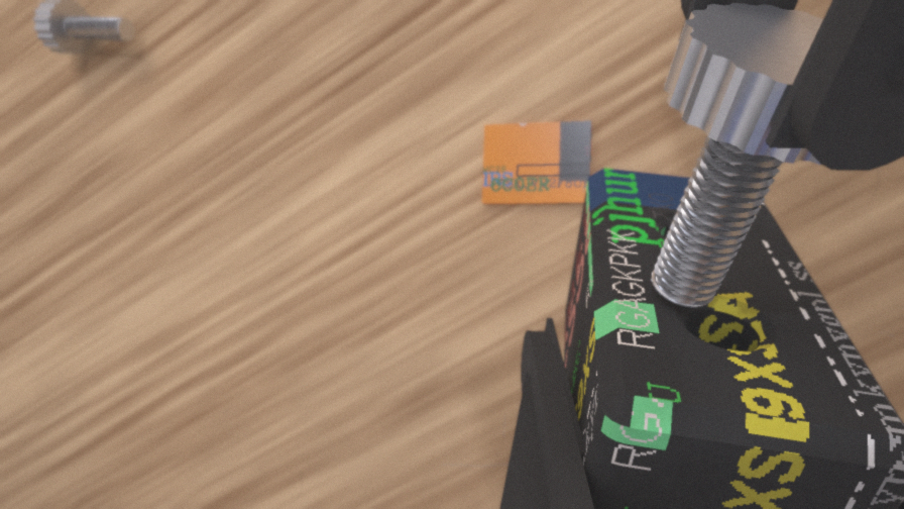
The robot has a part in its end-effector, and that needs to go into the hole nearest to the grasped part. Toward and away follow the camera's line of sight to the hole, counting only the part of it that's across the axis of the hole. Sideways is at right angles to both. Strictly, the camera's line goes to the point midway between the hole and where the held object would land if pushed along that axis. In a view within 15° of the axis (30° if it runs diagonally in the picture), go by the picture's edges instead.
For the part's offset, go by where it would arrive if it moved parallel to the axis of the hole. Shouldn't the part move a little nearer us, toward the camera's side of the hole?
Yes
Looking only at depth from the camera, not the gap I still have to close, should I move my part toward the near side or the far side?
Toward the near side.
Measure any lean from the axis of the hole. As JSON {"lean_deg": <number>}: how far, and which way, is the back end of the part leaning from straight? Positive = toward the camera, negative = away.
{"lean_deg": 10}
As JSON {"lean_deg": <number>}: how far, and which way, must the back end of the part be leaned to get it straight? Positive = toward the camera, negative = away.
{"lean_deg": -10}
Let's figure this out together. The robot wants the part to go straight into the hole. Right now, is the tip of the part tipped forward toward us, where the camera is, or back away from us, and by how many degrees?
Back away from us, 10 degrees.
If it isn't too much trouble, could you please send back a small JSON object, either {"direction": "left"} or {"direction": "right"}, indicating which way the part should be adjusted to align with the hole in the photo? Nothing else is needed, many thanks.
{"direction": "right"}
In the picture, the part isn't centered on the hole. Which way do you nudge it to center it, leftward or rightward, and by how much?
Rightward, 6 mm
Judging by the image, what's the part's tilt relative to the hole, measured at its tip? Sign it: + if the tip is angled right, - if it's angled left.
-7°
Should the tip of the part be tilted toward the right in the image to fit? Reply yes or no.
yes
